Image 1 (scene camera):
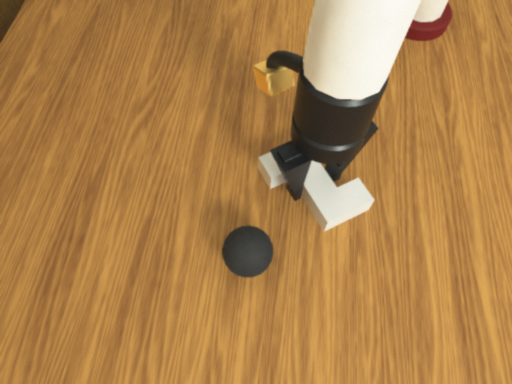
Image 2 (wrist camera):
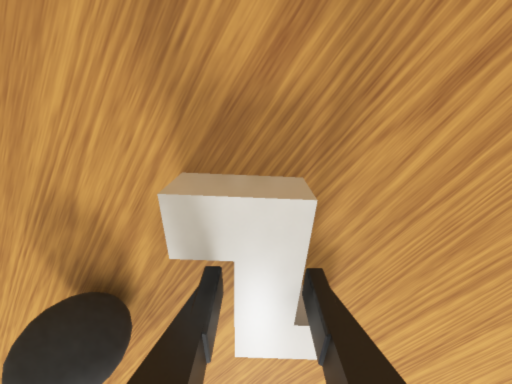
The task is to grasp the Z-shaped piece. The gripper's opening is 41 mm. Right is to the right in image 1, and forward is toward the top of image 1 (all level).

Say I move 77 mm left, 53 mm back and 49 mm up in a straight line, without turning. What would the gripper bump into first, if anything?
The Z-shaped piece
